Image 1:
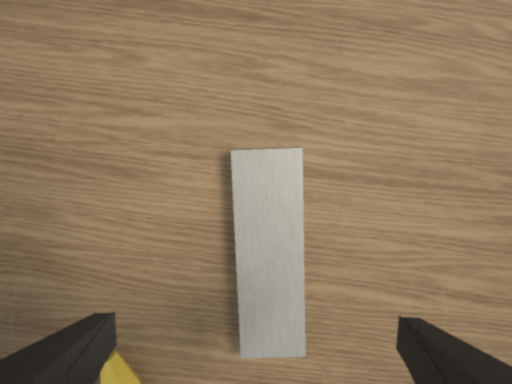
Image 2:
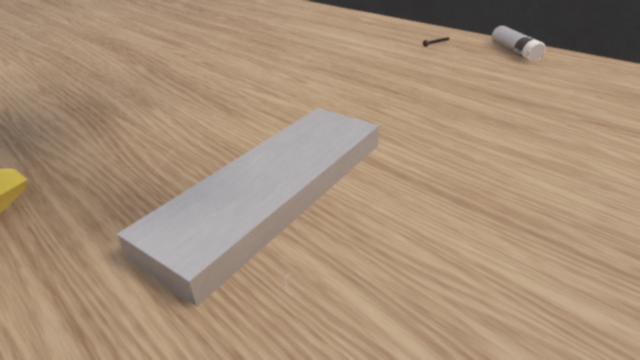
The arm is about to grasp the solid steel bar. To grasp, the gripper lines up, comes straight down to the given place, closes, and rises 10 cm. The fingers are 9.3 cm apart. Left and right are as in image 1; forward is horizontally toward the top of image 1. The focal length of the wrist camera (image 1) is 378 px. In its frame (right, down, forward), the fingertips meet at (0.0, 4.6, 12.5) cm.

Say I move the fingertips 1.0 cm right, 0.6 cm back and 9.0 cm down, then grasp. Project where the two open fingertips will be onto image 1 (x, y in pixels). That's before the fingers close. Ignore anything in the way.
(192, 253) and (357, 255)

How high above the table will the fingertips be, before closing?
0.6 cm

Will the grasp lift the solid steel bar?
Yes.
